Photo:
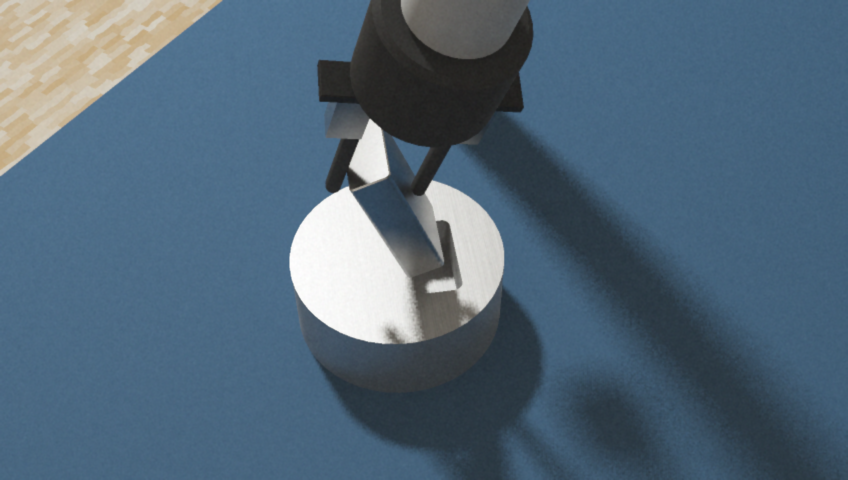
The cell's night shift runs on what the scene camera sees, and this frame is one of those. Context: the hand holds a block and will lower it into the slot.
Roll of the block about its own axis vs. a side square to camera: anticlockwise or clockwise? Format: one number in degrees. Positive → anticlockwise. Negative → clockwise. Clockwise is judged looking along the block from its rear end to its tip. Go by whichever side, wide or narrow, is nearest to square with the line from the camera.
-16
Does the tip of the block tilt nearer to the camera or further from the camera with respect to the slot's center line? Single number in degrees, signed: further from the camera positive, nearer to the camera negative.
1
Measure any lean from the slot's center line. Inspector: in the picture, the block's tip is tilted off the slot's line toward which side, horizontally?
Right
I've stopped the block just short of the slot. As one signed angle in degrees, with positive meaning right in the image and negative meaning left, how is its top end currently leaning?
-21°
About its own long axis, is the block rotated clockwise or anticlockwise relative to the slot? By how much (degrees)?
0°
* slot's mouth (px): (433,255)
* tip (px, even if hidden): (420,241)
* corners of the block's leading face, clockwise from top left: (398,217), (431,205), (443,265), (408,278)
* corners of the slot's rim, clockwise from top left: (404,224), (448,219), (463,288), (416,294)
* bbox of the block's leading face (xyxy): [398, 205, 443, 278]
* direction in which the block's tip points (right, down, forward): [0.36, 0.58, 0.73]
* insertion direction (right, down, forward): [0.00, 0.64, 0.77]
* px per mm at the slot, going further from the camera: 1.3
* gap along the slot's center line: 14.0 mm
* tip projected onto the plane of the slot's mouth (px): (420,255)
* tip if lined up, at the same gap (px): (433,241)
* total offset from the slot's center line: 7.9 mm
